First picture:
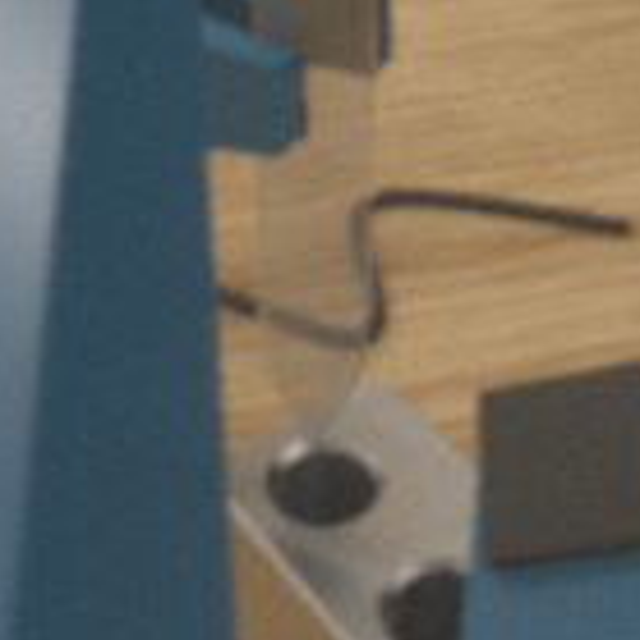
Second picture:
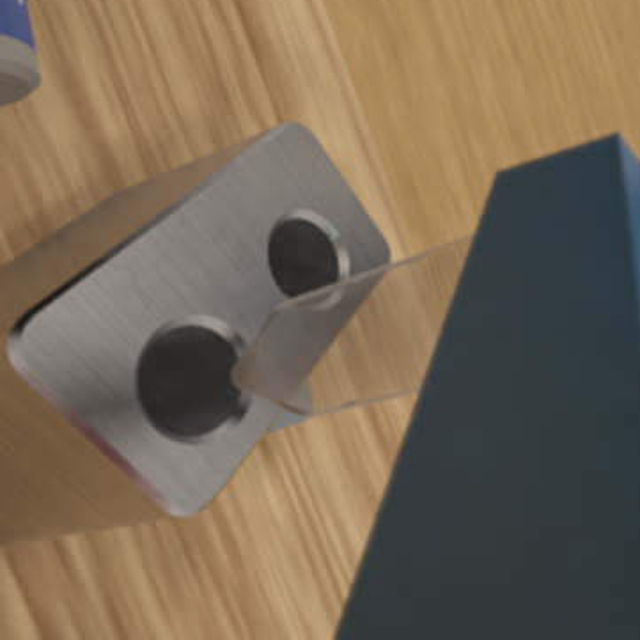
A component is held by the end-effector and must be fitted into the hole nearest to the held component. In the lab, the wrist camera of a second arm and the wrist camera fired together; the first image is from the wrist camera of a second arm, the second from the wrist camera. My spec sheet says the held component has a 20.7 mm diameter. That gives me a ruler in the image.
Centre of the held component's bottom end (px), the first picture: (315, 431)
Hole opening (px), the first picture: (325, 481)
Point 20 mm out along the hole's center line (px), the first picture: (322, 409)
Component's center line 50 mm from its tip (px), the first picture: (314, 214)
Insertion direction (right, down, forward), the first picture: [0.00, 0.84, 0.54]
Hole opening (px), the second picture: (199, 378)
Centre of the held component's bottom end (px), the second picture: (244, 375)
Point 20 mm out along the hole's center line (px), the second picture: (276, 358)
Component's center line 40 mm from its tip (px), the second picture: (402, 328)
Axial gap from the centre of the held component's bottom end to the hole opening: 13.0 mm
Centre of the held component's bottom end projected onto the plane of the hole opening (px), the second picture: (195, 387)
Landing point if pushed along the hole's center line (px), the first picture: (317, 477)
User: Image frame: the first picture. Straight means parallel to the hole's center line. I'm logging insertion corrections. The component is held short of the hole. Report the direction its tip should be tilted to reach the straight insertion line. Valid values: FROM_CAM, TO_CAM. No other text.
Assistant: FROM_CAM
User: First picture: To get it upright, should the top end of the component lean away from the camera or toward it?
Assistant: toward
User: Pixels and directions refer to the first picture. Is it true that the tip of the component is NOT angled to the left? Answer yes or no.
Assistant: no
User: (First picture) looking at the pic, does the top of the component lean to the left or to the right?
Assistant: right
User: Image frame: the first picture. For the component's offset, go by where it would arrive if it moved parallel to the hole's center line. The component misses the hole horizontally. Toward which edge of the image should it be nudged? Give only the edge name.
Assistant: right
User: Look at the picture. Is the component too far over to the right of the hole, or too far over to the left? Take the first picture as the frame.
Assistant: left
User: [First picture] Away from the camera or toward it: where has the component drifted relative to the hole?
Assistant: Away from it
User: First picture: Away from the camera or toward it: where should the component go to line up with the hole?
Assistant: Toward it
